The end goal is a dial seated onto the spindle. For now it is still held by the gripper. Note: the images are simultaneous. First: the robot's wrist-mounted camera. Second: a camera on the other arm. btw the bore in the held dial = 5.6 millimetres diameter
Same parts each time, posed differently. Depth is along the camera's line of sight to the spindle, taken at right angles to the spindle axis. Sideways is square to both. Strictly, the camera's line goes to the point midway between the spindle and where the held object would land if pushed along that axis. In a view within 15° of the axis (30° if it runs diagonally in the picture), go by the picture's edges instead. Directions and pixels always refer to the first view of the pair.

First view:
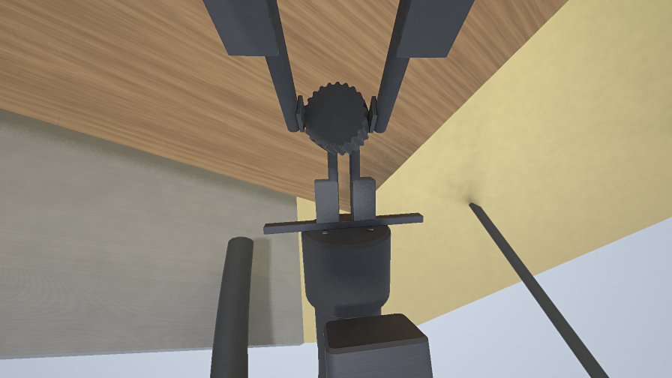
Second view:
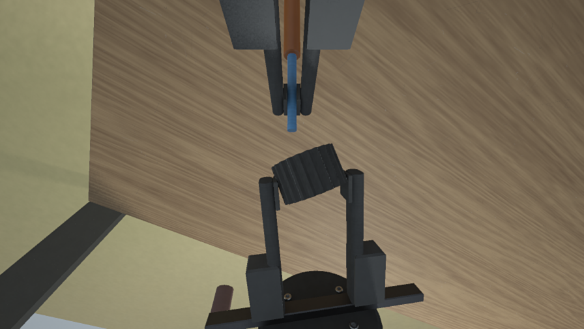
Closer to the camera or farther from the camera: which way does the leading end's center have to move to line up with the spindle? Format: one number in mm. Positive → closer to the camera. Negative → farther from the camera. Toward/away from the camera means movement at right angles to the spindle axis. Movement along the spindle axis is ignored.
-6.9
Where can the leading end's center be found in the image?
[342, 126]

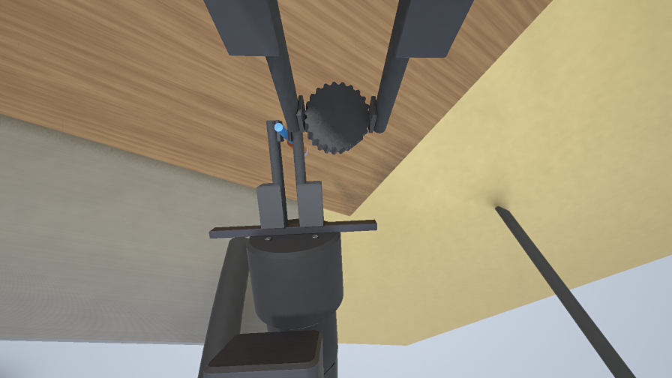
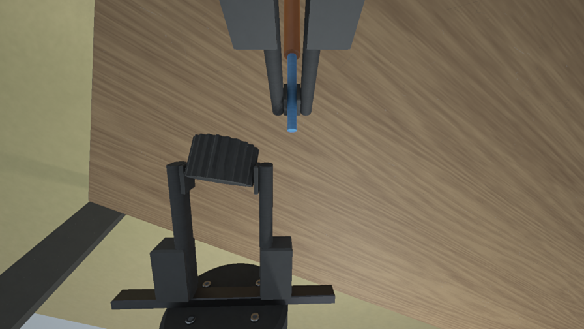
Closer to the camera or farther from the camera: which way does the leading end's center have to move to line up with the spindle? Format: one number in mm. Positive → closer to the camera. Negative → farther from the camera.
-17.6
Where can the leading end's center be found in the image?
[333, 125]

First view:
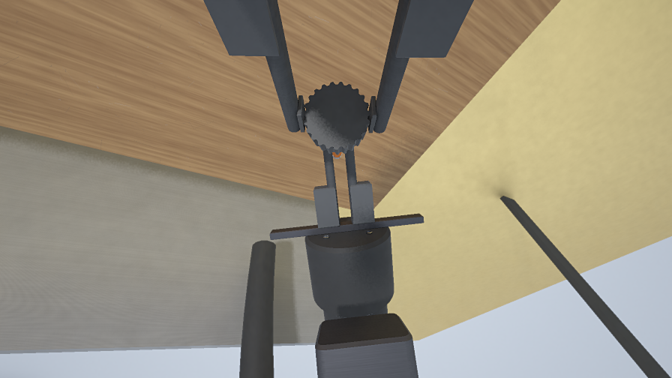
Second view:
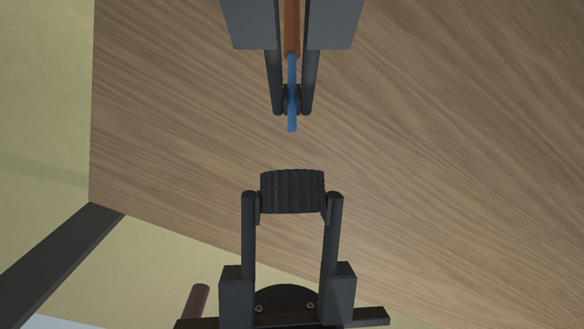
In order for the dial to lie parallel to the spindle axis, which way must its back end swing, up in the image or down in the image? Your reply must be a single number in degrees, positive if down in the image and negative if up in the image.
0.1
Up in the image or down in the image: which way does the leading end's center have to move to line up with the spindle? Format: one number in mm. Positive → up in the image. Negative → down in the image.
0.1
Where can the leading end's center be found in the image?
[337, 125]

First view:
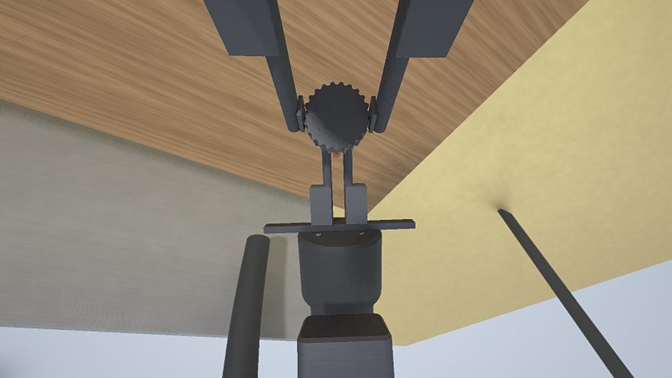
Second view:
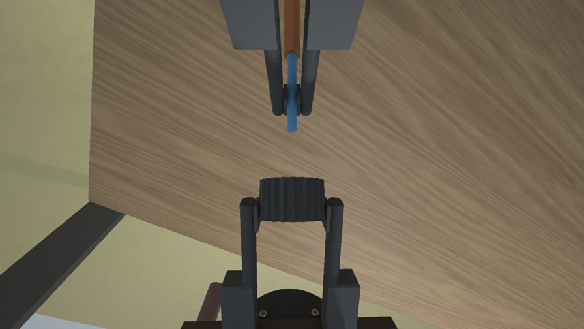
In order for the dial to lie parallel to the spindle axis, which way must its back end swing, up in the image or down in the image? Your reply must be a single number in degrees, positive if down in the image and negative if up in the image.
0.0
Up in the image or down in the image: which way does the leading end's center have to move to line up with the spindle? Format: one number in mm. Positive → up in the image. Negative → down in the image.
0.0
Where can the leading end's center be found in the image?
[336, 125]
